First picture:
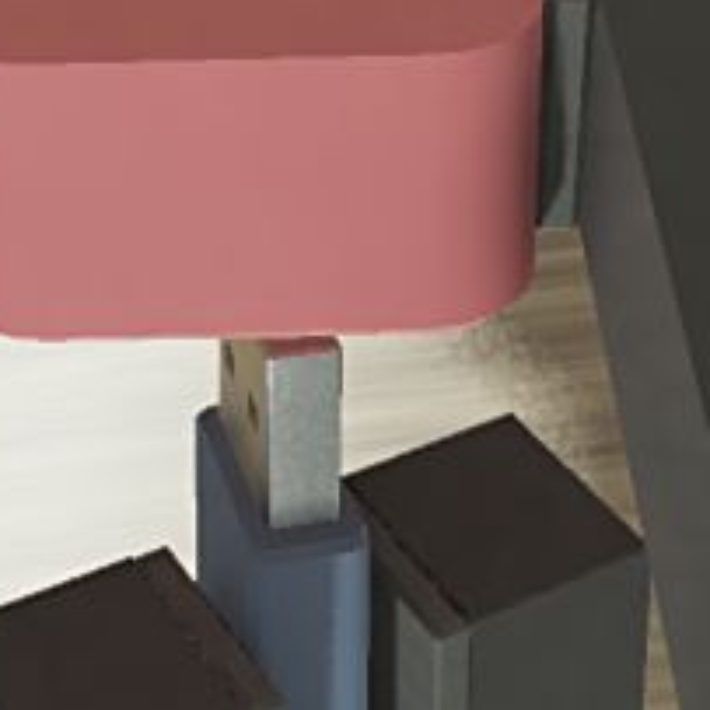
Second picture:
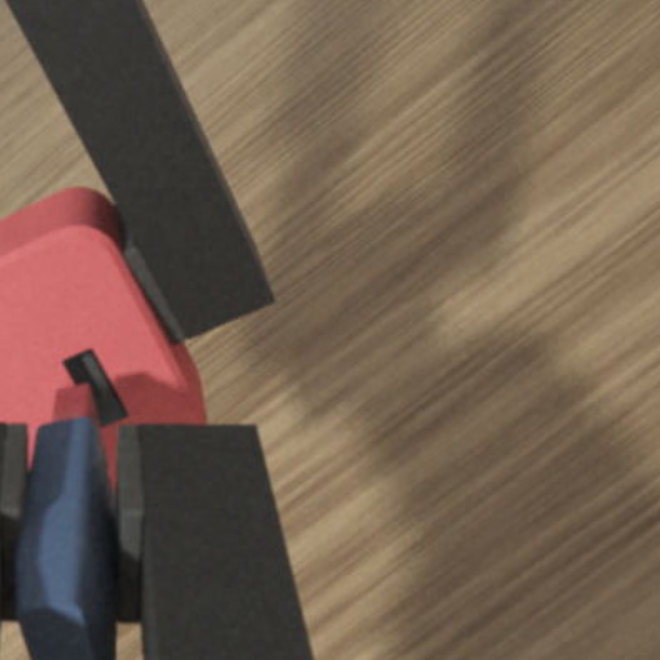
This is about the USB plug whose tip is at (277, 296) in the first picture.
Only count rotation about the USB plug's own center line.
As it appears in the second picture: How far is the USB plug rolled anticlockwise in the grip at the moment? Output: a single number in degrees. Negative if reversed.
14
